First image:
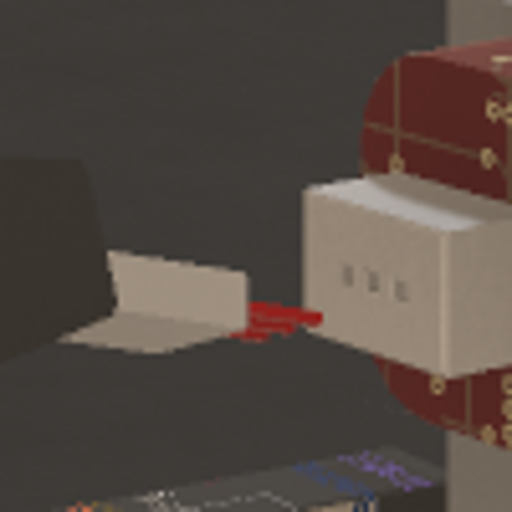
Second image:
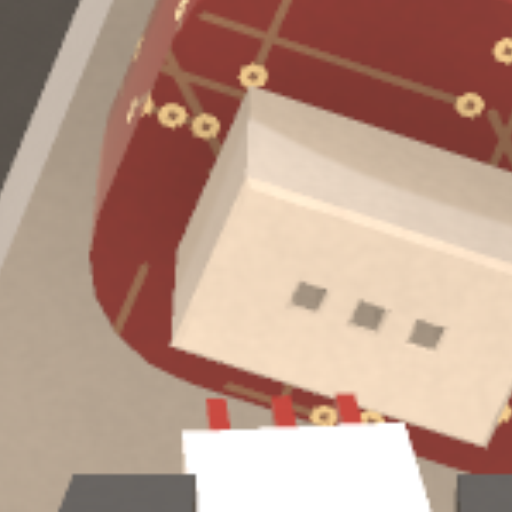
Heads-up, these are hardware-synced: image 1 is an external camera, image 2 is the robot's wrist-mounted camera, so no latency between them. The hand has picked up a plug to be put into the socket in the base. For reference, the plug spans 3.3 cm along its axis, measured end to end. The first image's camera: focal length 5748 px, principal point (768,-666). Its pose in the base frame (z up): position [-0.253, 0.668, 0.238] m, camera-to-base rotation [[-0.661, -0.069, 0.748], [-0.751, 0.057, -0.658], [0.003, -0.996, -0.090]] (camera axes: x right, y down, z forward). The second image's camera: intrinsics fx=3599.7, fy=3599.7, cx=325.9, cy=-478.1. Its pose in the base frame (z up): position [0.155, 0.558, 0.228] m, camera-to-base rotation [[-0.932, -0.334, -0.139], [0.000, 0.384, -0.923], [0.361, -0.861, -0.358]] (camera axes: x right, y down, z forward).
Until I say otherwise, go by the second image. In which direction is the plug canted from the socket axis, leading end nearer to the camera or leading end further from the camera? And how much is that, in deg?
16° further
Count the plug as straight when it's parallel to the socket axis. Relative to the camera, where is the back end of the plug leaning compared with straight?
Toward the camera
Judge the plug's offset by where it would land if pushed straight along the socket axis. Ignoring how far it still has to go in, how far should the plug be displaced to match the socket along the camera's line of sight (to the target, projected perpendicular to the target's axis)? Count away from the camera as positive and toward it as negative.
-1.9 mm
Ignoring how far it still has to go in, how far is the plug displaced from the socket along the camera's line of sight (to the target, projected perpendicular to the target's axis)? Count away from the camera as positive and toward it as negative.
+1.9 mm
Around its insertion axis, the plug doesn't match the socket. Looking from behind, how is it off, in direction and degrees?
Counter-clockwise by 21°
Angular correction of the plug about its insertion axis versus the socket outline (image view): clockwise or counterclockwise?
clockwise
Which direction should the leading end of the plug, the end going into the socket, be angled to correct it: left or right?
right
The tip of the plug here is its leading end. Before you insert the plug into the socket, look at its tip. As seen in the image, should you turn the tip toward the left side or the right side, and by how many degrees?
The right side, 5 degrees
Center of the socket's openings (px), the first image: (372,283)
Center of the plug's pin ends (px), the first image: (291,327)
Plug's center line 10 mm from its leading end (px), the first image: (192,312)
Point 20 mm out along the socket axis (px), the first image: (169,325)
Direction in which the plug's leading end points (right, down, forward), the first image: [0.73, 0.23, 0.64]
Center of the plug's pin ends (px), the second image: (280,405)
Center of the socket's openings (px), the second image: (367,318)
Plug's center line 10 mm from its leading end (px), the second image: (295,475)
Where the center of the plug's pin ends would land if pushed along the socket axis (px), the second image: (281,346)
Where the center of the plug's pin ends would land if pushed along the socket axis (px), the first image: (344,316)
